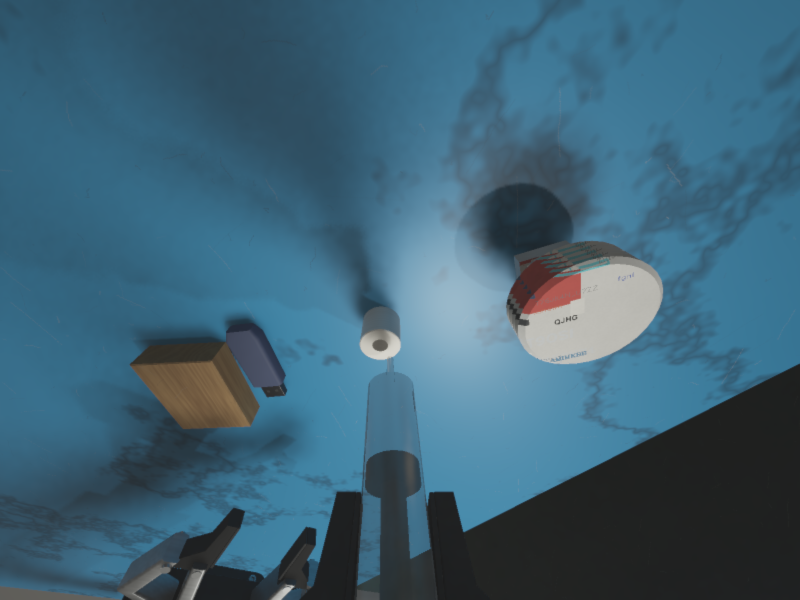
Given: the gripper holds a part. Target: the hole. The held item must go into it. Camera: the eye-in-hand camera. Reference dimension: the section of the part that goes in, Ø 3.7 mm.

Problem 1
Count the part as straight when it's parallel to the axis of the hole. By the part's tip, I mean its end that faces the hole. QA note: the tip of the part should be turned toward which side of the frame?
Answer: Right
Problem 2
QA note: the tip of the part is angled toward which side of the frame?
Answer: Left
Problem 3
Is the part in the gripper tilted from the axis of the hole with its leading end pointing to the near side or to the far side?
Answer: far side
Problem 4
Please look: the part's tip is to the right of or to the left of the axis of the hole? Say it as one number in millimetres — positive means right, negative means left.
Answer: 5
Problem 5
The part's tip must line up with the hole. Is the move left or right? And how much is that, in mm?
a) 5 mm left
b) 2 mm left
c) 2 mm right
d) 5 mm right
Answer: a
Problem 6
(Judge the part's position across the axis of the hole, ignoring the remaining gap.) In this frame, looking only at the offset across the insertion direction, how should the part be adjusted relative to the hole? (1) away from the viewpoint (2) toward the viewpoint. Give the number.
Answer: 2
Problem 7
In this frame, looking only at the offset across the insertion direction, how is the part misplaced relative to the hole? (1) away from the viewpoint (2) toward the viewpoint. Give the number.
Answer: 1
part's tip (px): (390,358)
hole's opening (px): (380,345)
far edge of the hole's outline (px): (379,351)
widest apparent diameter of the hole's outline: 16 px
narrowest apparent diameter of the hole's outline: 12 px
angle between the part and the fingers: 3°
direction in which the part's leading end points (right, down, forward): [-0.03, -0.51, 0.86]
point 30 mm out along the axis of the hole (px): (376,399)
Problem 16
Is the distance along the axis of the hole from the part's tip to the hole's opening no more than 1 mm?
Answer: no
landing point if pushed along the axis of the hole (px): (390,350)
